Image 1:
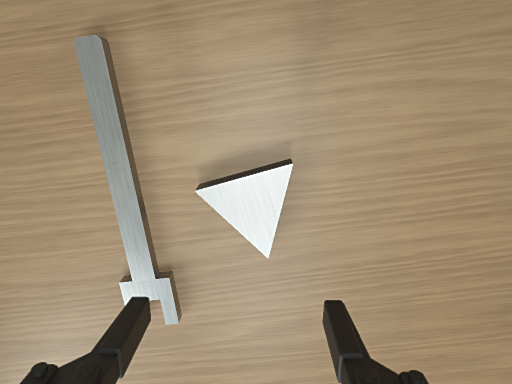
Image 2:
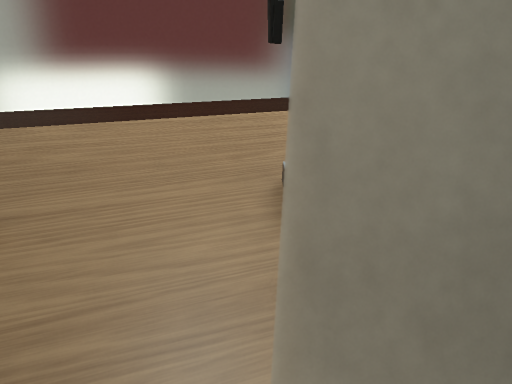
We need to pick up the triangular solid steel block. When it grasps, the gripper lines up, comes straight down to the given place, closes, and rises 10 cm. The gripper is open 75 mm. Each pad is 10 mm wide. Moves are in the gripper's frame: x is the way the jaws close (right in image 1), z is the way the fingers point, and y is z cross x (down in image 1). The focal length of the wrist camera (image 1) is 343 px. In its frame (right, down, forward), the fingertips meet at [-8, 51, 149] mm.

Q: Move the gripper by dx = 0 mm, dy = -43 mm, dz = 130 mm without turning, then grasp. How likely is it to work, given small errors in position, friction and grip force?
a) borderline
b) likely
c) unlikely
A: c
